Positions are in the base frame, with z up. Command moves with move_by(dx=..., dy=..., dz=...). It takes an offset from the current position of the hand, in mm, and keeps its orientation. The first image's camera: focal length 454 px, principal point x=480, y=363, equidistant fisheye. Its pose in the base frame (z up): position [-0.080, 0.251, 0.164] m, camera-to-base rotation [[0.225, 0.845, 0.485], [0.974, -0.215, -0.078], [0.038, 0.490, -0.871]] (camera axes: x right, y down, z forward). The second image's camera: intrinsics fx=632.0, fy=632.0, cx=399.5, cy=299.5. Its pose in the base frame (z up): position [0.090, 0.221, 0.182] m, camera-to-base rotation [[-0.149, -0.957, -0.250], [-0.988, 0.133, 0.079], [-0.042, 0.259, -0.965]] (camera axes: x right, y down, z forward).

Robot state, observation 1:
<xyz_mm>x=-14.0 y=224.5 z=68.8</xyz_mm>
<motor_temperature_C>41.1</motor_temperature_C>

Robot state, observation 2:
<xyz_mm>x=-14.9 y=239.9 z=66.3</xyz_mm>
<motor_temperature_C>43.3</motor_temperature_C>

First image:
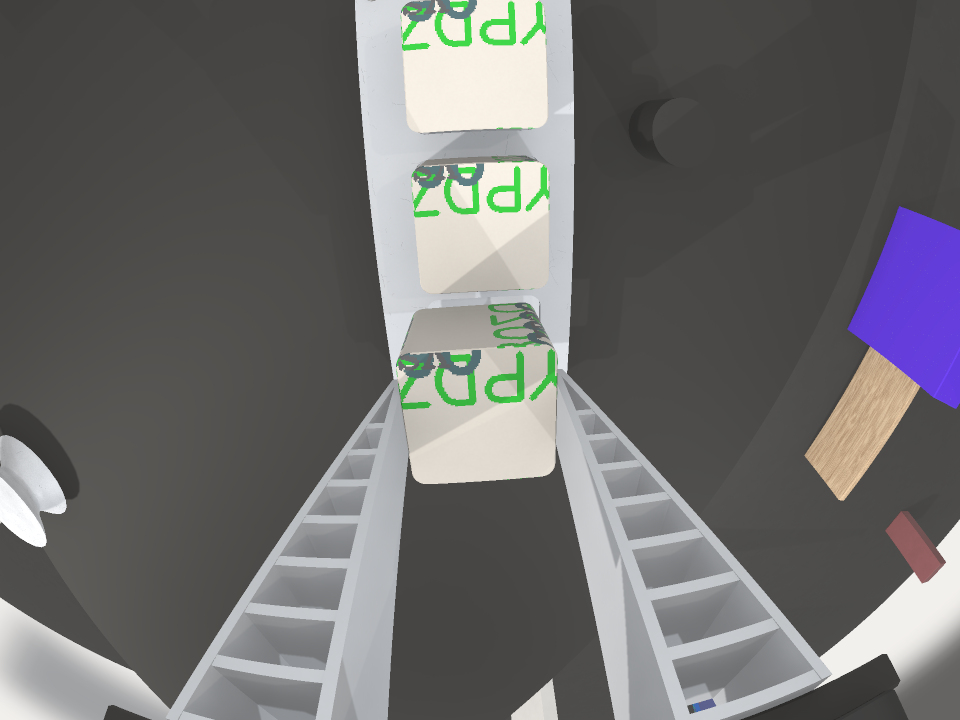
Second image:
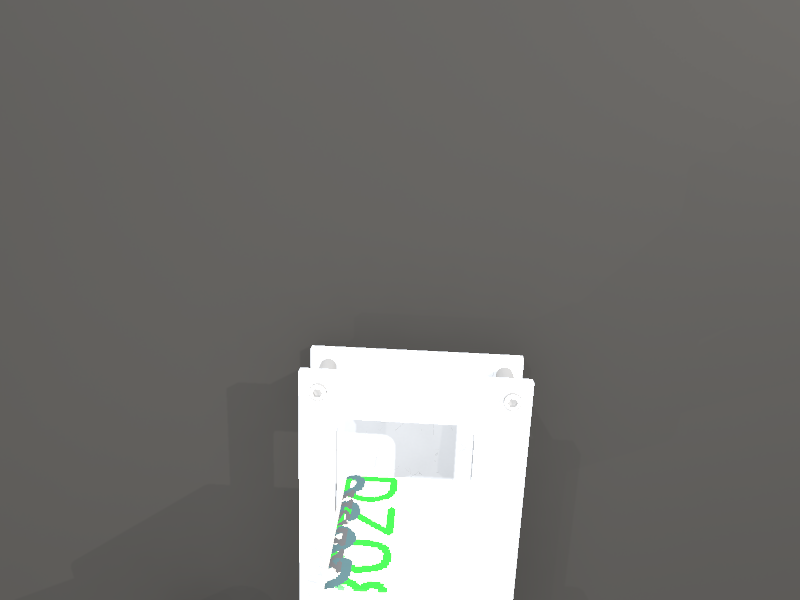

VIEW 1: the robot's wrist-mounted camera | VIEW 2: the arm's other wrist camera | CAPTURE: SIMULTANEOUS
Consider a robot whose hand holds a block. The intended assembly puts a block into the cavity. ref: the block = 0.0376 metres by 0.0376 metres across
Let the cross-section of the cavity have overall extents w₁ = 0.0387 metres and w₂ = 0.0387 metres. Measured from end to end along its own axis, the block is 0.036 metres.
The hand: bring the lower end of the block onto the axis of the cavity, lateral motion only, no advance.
move_by(dx=5.0, dy=2.8, dz=0.0)
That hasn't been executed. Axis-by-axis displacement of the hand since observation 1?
x=-0.9 y=15.4 z=-2.5
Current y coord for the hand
239.9 mm
